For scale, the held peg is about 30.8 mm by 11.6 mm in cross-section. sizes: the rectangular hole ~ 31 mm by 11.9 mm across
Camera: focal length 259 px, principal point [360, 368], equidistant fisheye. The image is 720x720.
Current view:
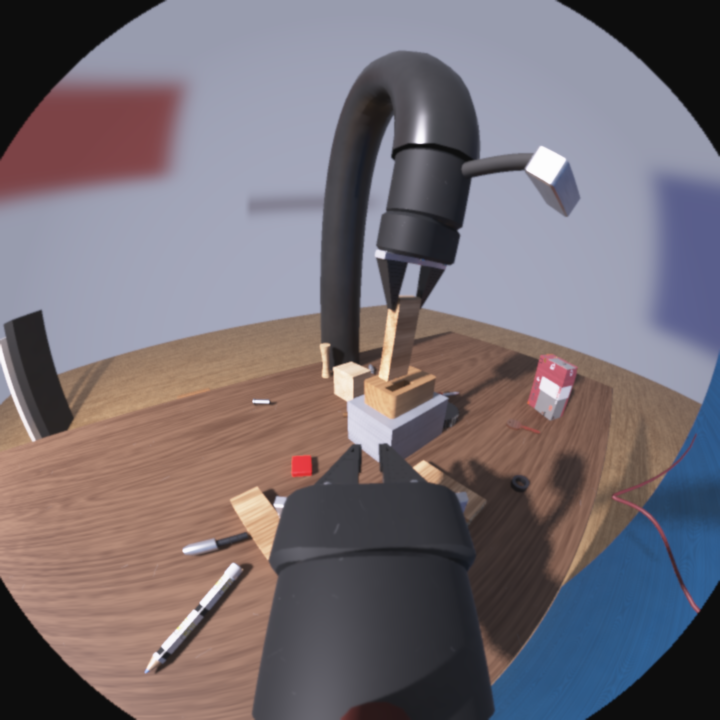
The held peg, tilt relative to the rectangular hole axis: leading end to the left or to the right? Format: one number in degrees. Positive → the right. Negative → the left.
-6.0
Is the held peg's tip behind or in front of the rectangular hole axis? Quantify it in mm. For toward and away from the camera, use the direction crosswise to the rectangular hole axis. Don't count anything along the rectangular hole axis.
Can't tell exactly from this view: probably between 6.0 mm in front and 5.0 mm behind. I'd look again from closer, or from another side.
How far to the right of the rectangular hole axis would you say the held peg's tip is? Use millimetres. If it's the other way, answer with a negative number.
-6.1
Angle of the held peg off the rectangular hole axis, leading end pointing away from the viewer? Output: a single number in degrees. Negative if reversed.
2.0
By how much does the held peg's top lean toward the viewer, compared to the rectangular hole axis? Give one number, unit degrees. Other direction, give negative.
2.0
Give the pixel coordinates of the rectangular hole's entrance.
[398, 384]
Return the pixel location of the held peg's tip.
[393, 376]
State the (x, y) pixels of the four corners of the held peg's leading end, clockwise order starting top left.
[380, 377], [399, 371], [405, 375], [386, 381]
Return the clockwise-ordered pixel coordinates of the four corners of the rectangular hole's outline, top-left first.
[384, 387], [404, 379], [412, 382], [392, 391]
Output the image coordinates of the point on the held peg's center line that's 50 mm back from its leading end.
[401, 330]
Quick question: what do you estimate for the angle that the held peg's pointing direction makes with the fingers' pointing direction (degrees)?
3.9°
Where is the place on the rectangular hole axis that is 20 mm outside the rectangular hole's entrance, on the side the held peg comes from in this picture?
[400, 367]
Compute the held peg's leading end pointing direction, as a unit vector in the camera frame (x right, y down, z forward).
[-0.10, 0.89, 0.43]
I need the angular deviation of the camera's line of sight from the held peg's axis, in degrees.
63.5°
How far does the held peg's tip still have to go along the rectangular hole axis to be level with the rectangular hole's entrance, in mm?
10.1 mm
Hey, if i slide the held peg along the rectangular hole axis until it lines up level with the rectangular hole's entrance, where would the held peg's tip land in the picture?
[392, 385]
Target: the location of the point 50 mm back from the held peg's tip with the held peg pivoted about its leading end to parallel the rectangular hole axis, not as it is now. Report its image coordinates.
[395, 329]
